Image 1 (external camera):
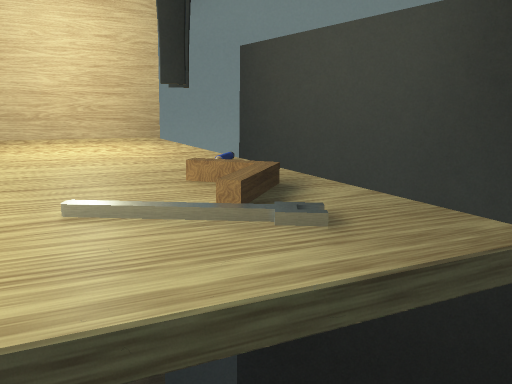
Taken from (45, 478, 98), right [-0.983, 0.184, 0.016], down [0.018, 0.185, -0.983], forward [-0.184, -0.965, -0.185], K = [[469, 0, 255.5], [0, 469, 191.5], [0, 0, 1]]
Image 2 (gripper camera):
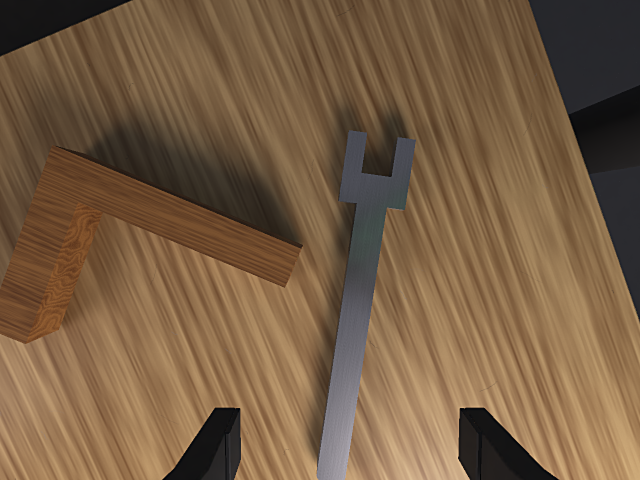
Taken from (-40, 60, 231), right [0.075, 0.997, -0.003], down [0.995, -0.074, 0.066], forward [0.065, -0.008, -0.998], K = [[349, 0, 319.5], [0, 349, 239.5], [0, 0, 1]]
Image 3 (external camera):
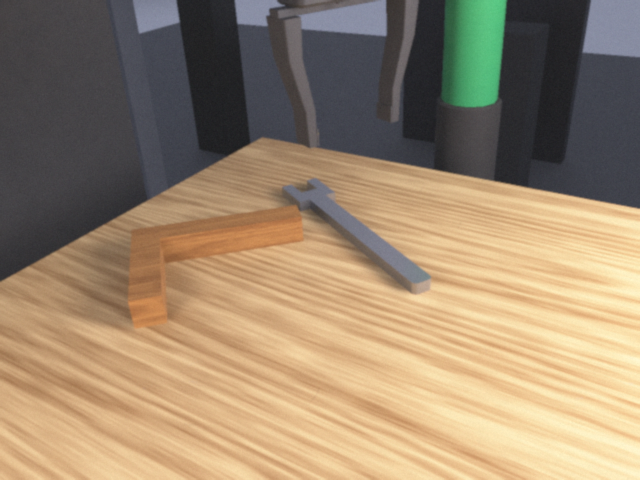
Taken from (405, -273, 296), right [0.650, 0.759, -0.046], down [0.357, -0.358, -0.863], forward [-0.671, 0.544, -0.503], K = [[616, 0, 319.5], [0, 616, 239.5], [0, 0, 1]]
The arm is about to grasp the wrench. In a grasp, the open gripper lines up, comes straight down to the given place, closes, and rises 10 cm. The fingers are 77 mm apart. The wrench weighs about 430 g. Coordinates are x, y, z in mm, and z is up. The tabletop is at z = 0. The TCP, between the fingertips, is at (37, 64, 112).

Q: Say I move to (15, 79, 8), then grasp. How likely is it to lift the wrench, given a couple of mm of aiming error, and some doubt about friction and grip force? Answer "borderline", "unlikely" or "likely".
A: borderline
